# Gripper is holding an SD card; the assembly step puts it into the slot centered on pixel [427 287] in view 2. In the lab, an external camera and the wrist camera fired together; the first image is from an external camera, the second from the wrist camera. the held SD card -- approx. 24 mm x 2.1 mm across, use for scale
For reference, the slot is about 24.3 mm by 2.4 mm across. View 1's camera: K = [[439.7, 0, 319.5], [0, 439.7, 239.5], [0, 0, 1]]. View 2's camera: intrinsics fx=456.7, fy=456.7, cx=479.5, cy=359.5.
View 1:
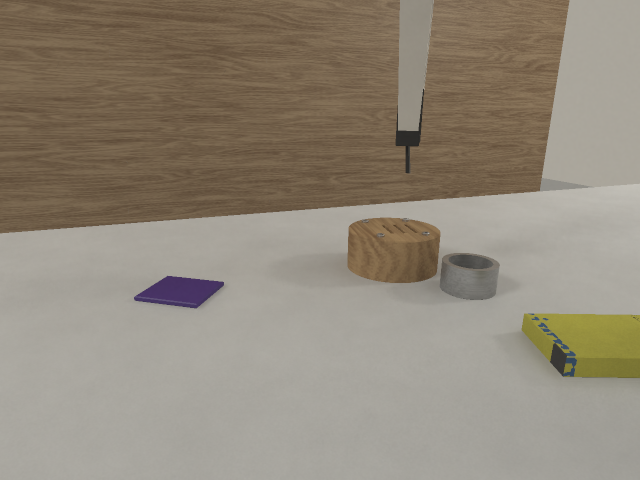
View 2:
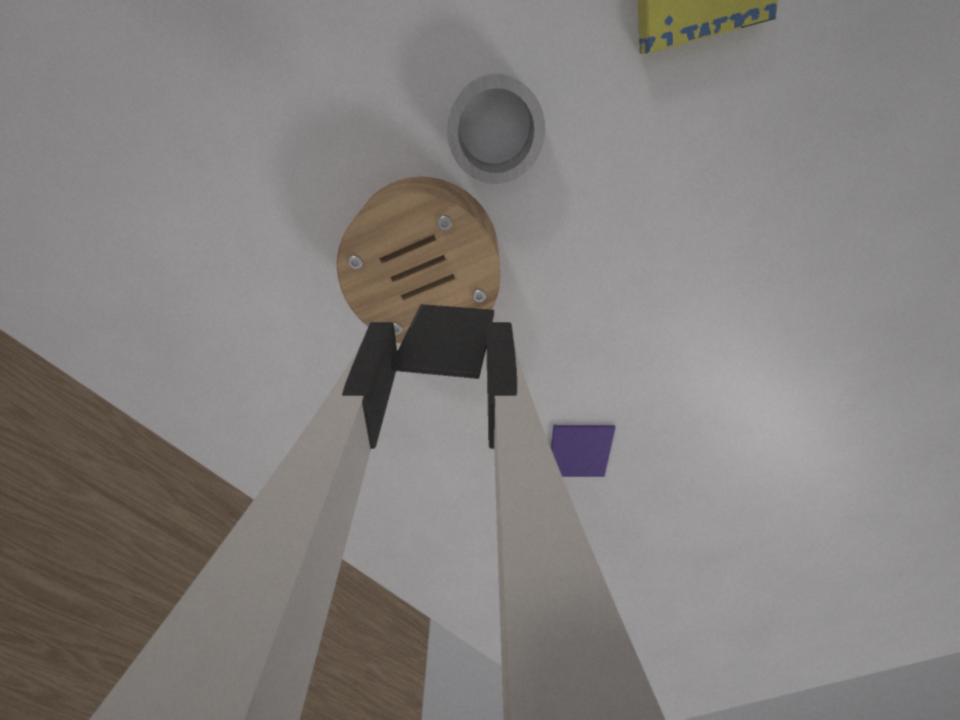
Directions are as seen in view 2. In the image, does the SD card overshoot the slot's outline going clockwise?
Yes.
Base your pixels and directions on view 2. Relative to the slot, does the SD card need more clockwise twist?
No.
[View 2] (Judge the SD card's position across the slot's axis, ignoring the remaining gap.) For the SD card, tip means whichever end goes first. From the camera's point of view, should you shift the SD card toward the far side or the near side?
The far side
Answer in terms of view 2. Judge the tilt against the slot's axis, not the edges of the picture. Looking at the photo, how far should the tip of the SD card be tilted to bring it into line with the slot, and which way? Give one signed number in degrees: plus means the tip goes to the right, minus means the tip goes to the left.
-8°
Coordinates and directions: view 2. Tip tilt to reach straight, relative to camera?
6° away from the camera.
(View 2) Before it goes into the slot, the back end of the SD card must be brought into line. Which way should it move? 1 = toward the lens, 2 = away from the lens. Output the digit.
1
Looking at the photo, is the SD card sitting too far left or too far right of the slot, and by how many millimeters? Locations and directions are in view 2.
Too far right, 12 mm
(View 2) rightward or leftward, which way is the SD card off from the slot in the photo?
rightward
